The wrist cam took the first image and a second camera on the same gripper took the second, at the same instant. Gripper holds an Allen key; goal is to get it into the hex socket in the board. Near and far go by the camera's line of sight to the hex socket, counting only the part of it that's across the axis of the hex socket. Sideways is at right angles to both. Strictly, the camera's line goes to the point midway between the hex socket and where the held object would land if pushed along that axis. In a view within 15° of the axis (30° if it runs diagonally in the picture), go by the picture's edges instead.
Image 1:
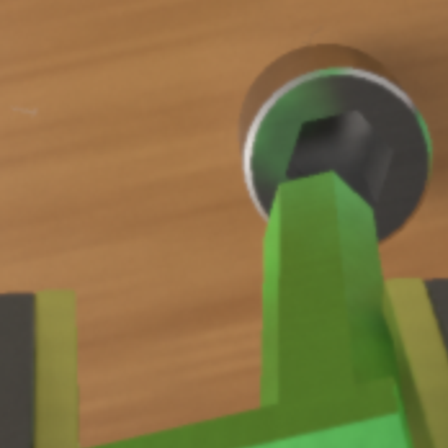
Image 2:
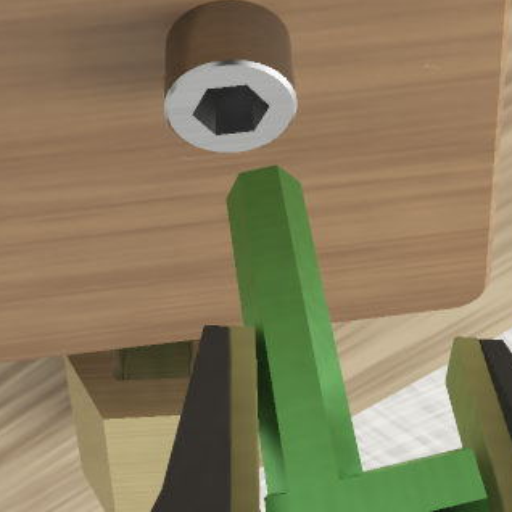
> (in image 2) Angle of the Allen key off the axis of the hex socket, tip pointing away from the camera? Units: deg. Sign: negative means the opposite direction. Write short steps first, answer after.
If it were straight, the Allen key would be seen about 51° from end-on
It's seen about 48° from end-on
Its tail end leans 51 - 48 = 3° toward the camera, so its tip points away from the camera
Answer: 3

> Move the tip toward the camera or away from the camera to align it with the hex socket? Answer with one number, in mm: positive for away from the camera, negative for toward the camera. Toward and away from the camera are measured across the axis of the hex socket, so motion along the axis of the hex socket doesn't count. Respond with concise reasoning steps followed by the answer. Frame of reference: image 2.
Image 2: tip at (262, 187), hex socket at (231, 110)
Image 1: tip at (318, 220), hex socket at (339, 163)
Let g be the gap along the axis, d the offset away from image 2's camera, and s the offset to the right in image 2
s ≈ 2.9 mm
In image 2 it looks 7.9 mm out along the axis: 0.72 g + 0.69 d - 0.01 s = 7.9
In image 1 it looks 3.0 mm out along the axis: 0.28 g - 0.93 d - 0.26 s = 3.0
Solving: g = 11.5 mm, d = -0.6 mm
Answer: 0.6

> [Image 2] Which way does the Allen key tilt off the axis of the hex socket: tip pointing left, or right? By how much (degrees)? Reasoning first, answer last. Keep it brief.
Tip at (262, 187)
30 mm back along its center line: (313, 469)
If it were straight, that would be at (282, 481)
The difference has a component of 31.3 px right
At about 12.66 px/mm, that's 31.3 / 12.66 = 2.5 mm
Its tail end leans asin(2.5 / 30) = 5° that way, so its tip points left
Answer: 5° left

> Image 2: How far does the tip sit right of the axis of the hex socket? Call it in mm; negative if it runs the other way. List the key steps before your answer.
Tip at (262, 187), hex socket at (231, 110)
Gap along the axis ≈ 11.5 mm
Pushed straight in, it lands at (257, 105)
Its miss has a component of 26.5 px right
Scale that way ≈ 9.23 px/mm
Offset = 26.5 / 9.23 = 2.9 mm
Answer: 2.9

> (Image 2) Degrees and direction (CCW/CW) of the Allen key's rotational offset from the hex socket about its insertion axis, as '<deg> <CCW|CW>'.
3 CCW

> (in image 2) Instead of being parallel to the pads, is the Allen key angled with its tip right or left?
Left

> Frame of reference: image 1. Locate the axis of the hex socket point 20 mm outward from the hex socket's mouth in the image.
(374, 245)

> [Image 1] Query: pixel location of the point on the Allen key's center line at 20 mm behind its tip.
(326, 344)

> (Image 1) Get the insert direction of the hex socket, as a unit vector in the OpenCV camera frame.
[-0.02, -0.05, 1.00]

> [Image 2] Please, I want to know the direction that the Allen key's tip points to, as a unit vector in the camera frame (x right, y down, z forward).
[-0.18, -0.63, 0.76]

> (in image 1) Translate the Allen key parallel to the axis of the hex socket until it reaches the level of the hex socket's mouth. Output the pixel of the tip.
(303, 175)

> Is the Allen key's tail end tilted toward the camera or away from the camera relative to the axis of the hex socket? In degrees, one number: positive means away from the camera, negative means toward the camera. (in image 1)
1
